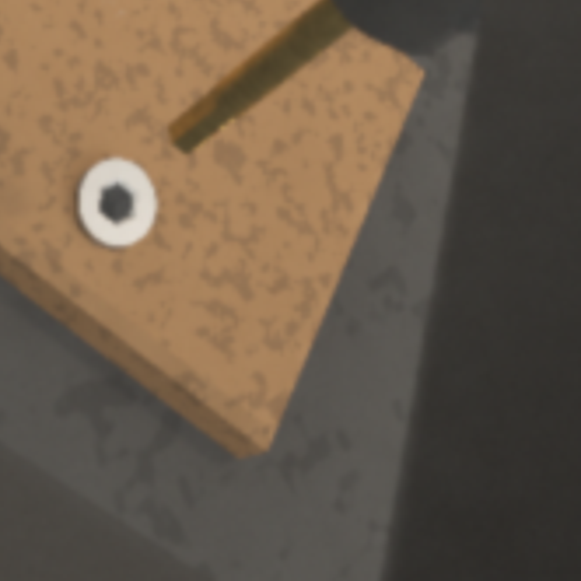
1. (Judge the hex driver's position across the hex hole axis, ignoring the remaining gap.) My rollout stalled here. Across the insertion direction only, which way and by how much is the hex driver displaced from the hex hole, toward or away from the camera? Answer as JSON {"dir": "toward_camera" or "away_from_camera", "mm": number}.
{"dir": "toward_camera", "mm": 1.3}

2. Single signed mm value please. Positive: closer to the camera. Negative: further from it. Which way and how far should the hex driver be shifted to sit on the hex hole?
-1.3

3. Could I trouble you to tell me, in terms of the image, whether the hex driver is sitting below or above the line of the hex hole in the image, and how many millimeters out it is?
Above, 2.9 mm

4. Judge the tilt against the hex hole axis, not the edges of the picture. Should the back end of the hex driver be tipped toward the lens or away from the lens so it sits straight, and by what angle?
Toward the lens, 12.0°

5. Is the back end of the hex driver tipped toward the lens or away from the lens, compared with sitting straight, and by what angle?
Away from the lens, 12.0°

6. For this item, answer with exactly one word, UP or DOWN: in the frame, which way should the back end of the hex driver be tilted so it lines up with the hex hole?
DOWN

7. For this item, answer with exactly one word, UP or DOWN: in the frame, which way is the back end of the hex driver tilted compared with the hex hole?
UP

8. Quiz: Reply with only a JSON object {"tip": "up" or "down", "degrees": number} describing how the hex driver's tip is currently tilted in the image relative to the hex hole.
{"tip": "down", "degrees": 5.9}
